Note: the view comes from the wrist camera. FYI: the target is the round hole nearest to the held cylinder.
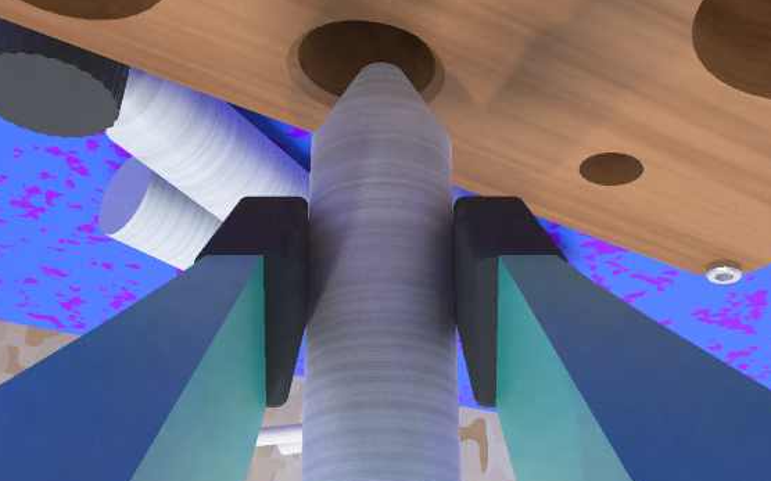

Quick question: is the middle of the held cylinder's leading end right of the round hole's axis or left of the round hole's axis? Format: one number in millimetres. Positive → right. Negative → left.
2
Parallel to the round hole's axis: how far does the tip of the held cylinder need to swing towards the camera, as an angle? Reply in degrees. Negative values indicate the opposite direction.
-1
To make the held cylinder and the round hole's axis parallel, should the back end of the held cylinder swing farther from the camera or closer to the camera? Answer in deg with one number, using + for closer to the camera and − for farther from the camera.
1
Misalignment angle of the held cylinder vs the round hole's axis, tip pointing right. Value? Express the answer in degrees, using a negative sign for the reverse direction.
-6
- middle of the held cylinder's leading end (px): [381, 75]
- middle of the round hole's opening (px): [365, 71]
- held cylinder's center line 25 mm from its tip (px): [381, 225]
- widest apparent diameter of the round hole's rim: 139 px
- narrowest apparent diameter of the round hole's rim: 82 px
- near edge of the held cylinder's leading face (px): [382, 62]
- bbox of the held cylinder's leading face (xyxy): [359, 62, 402, 87]
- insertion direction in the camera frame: [0.10, -0.88, 0.46]
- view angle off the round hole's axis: 54°
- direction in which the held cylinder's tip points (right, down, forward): [0.00, -0.90, 0.43]
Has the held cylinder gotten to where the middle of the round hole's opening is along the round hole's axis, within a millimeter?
yes
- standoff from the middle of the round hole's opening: 0 mm
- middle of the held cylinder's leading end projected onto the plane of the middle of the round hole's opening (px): [381, 72]
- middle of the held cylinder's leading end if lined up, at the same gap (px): [365, 73]
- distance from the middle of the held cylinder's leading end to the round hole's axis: 2 mm
